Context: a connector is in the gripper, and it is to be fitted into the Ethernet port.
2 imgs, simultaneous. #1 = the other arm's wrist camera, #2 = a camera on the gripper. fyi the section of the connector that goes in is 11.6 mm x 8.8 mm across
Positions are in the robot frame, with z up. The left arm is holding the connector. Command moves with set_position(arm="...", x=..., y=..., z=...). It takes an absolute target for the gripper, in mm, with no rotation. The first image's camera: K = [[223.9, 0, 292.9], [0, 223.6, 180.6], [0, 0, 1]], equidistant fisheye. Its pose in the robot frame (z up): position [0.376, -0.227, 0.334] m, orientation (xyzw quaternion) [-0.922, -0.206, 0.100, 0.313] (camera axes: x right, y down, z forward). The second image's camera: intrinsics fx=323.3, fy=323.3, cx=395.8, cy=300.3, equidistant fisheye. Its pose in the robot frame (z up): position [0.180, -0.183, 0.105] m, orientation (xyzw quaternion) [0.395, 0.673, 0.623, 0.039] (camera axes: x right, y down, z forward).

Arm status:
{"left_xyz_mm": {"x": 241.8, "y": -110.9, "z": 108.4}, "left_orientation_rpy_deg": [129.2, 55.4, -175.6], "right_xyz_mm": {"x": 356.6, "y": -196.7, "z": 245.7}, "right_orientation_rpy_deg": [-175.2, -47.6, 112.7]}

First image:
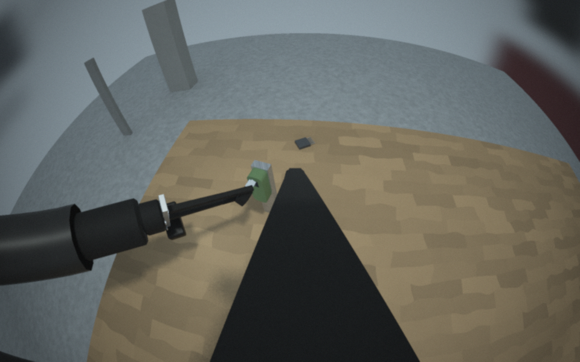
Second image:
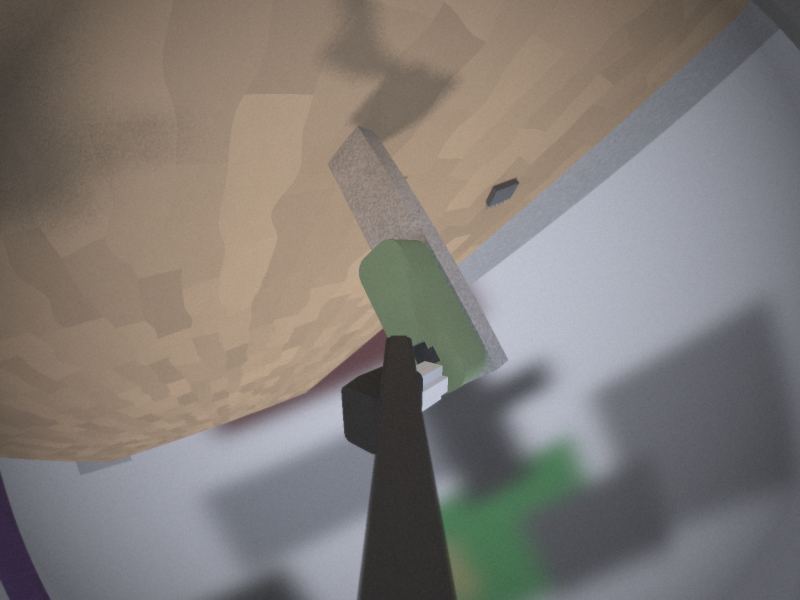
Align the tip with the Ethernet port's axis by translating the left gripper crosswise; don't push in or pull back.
set_position(arm="left", x=243.9, y=-110.7, z=101.2)
